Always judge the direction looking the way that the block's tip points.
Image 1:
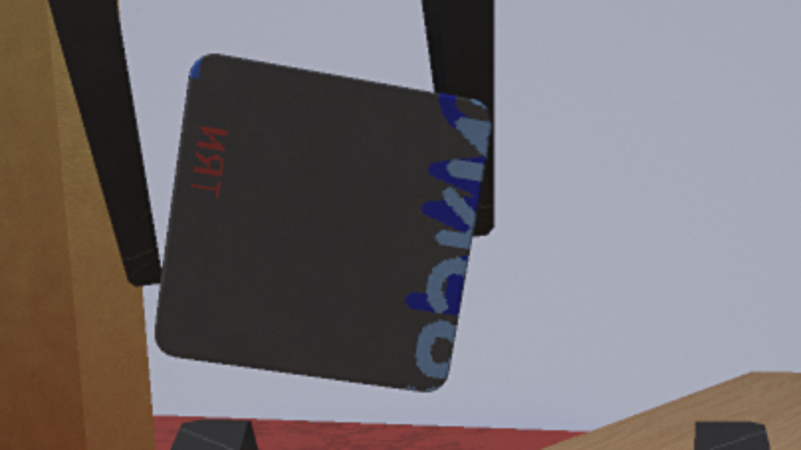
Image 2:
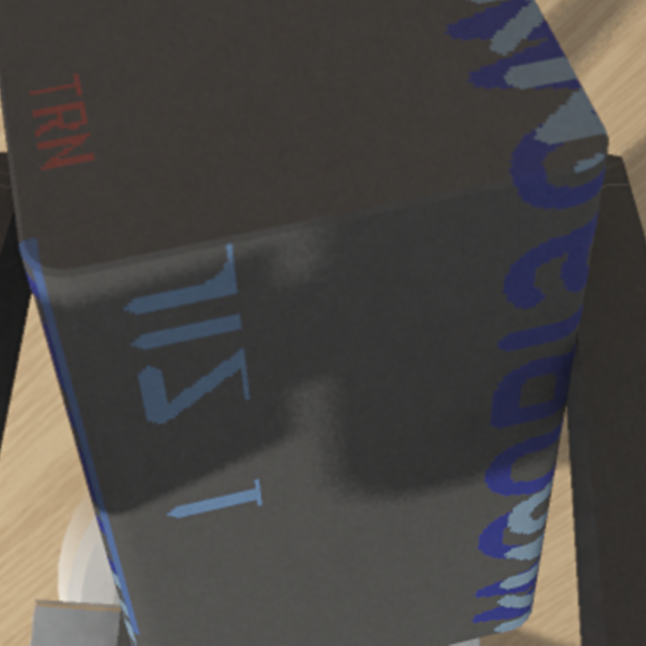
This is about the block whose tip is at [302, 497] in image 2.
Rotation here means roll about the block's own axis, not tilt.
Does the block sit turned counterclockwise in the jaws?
Yes
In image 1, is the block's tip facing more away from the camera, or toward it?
Toward
